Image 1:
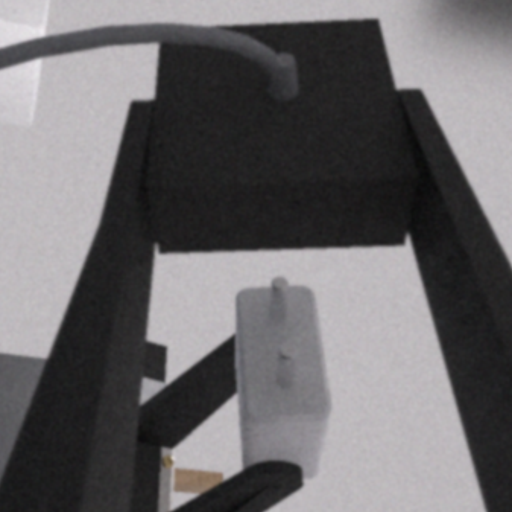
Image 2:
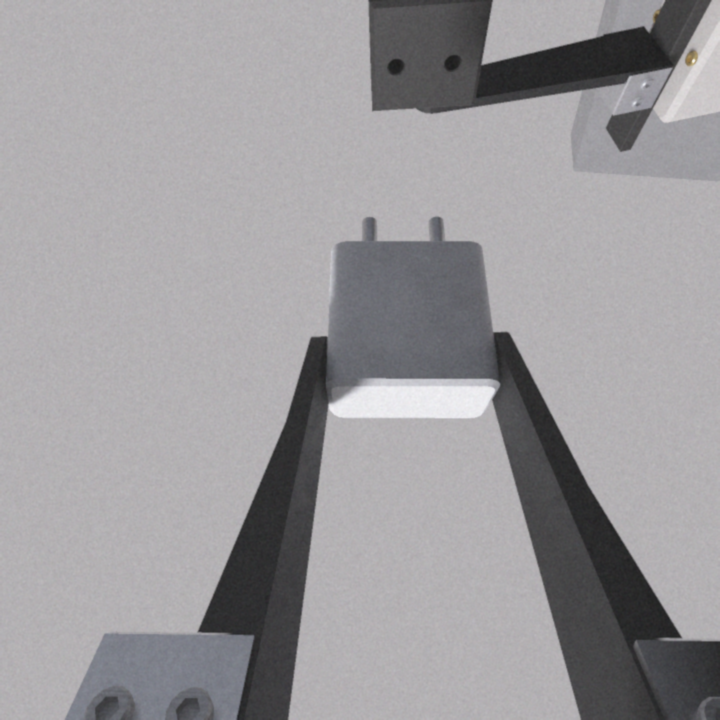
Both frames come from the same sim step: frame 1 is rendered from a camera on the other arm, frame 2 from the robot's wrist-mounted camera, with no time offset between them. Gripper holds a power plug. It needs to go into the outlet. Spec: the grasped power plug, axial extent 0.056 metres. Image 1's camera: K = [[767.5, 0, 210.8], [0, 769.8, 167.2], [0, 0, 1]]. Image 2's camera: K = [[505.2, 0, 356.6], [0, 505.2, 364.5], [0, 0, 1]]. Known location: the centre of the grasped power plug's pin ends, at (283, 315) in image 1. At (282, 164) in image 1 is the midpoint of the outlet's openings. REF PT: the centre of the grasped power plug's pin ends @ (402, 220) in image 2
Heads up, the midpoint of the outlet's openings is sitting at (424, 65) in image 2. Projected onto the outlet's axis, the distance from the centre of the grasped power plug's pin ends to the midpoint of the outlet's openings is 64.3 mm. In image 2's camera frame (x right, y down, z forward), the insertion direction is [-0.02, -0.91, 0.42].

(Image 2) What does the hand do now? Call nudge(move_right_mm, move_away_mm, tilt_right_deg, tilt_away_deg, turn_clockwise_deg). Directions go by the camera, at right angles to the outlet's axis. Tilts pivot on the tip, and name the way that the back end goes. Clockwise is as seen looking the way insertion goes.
nudge(11.2, -0.1, 1, 2, -2)
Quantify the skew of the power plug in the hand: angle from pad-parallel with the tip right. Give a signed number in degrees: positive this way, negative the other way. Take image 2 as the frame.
0
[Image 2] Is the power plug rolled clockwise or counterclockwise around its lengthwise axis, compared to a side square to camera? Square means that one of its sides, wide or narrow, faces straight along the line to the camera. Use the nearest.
Clockwise
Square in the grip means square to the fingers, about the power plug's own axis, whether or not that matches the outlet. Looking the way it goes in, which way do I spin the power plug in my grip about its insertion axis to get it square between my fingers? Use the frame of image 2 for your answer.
Counterclockwise
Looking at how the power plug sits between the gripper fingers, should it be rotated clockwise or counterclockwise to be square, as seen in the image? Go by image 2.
Counterclockwise
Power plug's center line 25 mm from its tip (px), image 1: (279, 364)
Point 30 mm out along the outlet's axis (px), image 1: (281, 268)
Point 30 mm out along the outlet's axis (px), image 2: (431, 128)
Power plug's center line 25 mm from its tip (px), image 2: (405, 293)
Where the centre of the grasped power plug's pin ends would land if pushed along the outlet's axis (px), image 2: (391, 71)
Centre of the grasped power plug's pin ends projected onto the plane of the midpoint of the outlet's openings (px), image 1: (287, 121)
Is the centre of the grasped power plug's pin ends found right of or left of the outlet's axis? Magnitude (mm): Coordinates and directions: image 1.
0.7 mm right
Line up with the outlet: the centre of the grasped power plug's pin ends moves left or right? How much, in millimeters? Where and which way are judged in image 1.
0.7 mm left
